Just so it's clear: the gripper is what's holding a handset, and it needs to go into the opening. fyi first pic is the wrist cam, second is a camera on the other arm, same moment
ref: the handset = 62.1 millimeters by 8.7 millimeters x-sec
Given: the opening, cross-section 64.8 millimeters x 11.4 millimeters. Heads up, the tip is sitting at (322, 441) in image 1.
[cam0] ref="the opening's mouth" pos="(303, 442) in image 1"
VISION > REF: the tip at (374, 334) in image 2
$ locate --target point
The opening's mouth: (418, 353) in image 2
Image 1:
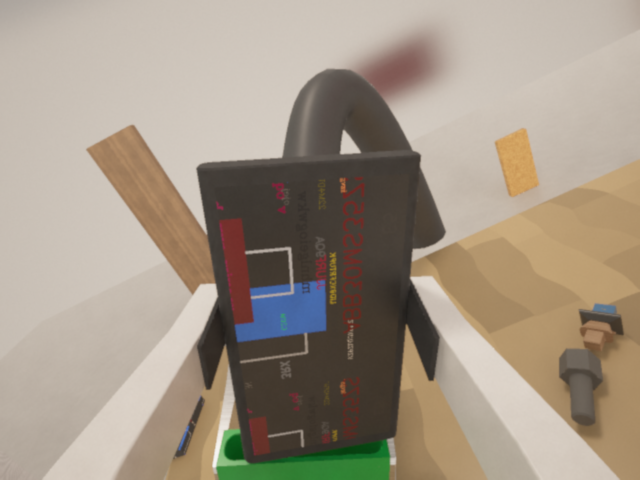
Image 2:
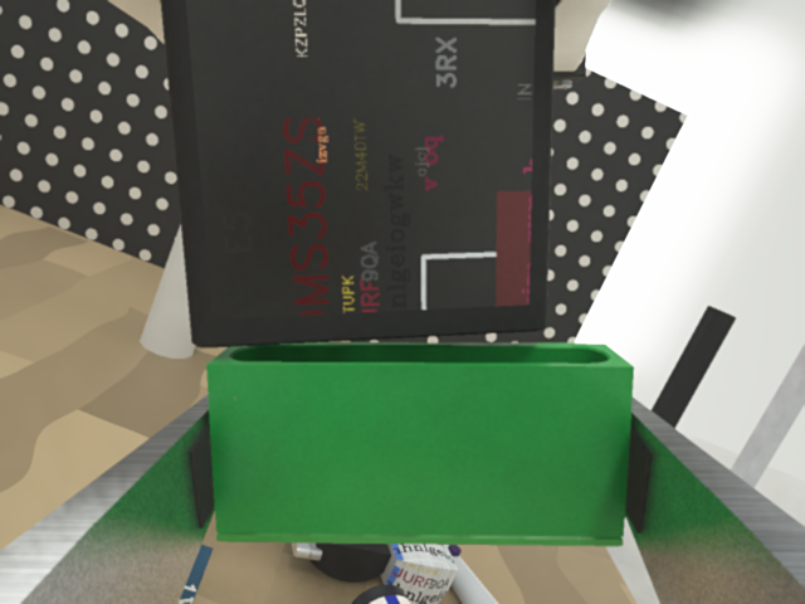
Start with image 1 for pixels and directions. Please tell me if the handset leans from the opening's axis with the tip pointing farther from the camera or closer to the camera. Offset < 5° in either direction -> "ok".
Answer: ok
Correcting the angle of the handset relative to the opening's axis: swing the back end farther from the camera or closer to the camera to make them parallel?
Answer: closer
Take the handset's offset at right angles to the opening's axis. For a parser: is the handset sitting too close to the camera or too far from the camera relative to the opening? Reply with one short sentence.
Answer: It is too close to the camera.
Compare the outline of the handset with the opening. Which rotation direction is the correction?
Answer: Clockwise
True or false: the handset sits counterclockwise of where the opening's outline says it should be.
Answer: True.
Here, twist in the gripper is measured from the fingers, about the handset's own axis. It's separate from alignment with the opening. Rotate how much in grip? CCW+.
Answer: -8°
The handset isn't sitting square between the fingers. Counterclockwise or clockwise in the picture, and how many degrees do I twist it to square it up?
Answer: Clockwise, 8°
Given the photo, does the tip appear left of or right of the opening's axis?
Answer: right
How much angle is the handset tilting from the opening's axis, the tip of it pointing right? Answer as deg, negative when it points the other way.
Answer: -1
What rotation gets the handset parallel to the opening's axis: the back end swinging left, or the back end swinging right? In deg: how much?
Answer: 1° left
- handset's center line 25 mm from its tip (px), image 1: (320, 396)
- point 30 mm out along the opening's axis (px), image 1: (298, 391)
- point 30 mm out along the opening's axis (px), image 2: (418, 177)
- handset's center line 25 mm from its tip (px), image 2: (369, 190)
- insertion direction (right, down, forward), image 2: [0.00, 0.99, 0.17]
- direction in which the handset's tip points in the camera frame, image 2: [0.02, 0.98, 0.20]
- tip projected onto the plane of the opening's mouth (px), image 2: (374, 350)
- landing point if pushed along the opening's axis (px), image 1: (322, 446)
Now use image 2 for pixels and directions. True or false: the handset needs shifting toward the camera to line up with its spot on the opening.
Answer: True
